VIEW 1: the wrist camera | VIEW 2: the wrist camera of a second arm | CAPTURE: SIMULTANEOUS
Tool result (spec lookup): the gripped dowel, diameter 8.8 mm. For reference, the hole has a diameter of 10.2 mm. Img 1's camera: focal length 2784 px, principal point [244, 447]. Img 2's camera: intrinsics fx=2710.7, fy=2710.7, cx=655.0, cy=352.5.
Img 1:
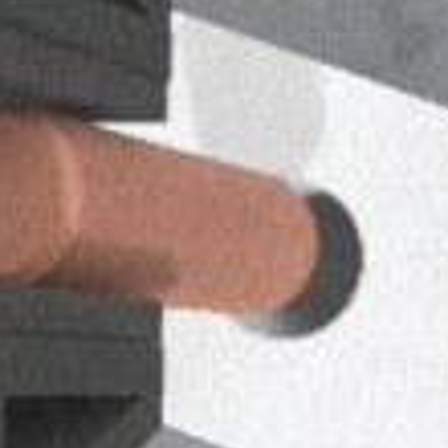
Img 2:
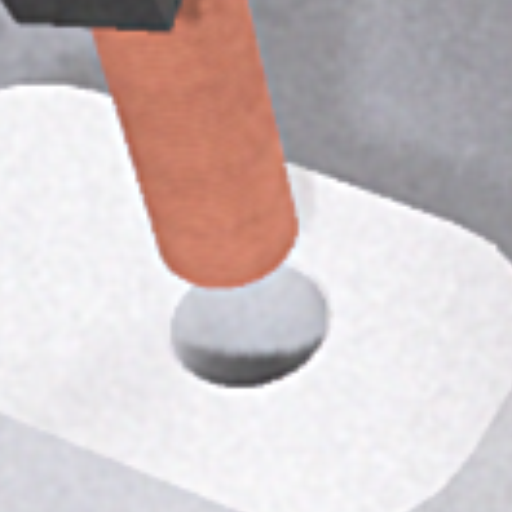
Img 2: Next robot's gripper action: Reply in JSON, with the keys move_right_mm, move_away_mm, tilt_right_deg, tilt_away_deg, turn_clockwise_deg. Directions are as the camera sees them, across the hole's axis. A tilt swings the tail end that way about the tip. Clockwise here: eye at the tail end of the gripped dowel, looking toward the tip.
{"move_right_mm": -0.2, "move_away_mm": -0.5, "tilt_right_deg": 0, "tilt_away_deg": 0, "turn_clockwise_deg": 0}
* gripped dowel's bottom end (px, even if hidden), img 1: [250, 244]
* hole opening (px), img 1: [284, 258]
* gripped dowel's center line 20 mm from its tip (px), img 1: [149, 225]
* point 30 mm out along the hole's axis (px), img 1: [137, 230]
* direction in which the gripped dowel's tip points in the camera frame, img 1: [0.27, -0.02, 0.96]
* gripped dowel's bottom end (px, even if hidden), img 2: [229, 238]
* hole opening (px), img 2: [248, 320]
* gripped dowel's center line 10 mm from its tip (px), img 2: [201, 134]
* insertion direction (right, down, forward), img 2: [0.04, 0.58, 0.81]
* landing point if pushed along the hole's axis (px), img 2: [249, 314]
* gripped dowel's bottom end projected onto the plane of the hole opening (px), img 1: [283, 250]

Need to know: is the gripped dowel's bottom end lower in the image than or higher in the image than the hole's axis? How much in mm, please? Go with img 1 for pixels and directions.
0.5 mm higher
